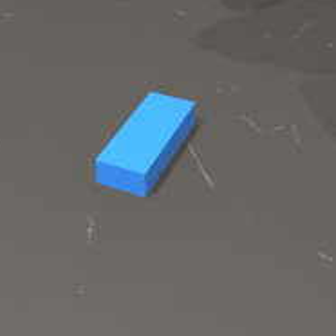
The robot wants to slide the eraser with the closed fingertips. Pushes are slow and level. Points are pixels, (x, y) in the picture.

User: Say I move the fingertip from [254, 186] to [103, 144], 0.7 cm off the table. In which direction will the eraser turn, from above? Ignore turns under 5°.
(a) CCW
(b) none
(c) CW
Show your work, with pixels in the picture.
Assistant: In the picture, it goes mostly left.
The center of mass is at [148, 141].
The push's line passes below the center of mass.
Pushing left, below the center of mass, turns it clockwise.
Answer: c
